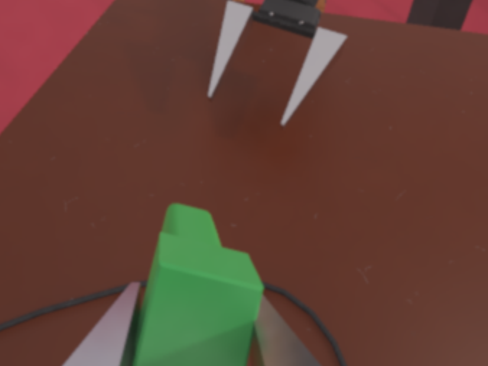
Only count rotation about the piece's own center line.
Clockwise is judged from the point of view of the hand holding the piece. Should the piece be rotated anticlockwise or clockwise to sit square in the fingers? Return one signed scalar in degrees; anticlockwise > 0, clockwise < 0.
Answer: +14.2

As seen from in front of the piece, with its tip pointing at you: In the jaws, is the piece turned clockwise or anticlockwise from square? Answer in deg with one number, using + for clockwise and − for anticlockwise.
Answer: -14.2

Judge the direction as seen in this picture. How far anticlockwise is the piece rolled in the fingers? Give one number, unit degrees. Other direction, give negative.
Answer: -14.2

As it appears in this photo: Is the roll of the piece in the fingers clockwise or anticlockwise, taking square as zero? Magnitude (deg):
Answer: 14.2° clockwise
